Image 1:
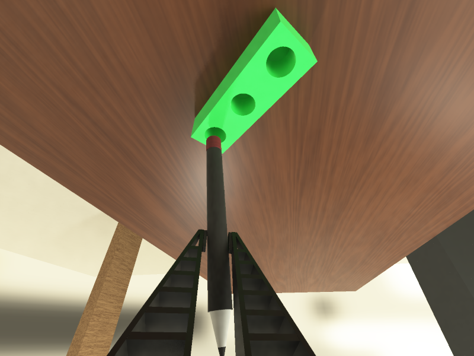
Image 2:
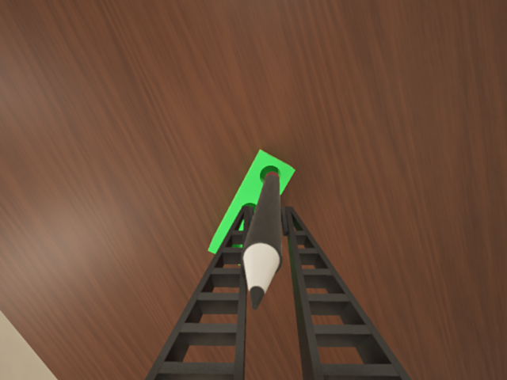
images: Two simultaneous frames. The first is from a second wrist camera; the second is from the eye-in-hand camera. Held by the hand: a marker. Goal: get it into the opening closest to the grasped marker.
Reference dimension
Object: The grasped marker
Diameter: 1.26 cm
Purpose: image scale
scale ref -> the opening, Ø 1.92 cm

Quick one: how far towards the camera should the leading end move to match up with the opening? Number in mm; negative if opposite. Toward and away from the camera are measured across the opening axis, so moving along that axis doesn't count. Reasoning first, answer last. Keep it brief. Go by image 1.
Leading end at [213, 140], opening at [215, 135]
Gap along the axis ≈ 7.1 mm
Pushed straight in, it lands at [214, 134]
Its miss has a component of 0.8 px nearer to the camera
Scale that way ≈ 0.87 px/mm
Offset = 0.8 / 0.87 = 0.9 mm
So: -0.9

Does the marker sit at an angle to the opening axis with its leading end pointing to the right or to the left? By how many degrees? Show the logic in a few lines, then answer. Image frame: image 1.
Leading end at [213, 140]
50 mm back along its center line: [215, 188]
If it were straight, that would be at [208, 188]
The difference has a component of 7.4 px to the right
At about 1.41 px/mm, that's 7.4 / 1.41 = 5.2 mm
Its back end leans asin(5.2 / 50) = 6° that way, so its leading end points to the left
So: left, 6°

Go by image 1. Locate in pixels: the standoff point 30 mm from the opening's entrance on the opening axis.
[212, 160]

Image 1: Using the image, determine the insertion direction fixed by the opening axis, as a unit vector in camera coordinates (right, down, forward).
[0.01, -0.79, 0.61]

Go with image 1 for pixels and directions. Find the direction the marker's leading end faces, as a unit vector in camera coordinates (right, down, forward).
[-0.10, -0.80, 0.59]

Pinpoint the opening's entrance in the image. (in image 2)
[270, 176]

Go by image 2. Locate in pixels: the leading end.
[272, 178]

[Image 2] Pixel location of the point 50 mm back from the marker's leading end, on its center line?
[270, 194]

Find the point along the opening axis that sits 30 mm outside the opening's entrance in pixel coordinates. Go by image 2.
[273, 183]

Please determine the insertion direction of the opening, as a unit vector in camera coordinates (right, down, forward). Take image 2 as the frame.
[0.01, -0.25, 0.97]

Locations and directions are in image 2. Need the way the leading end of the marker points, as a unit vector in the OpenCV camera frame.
[0.11, -0.25, 0.96]

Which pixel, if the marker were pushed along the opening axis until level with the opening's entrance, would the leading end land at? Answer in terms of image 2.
[271, 177]
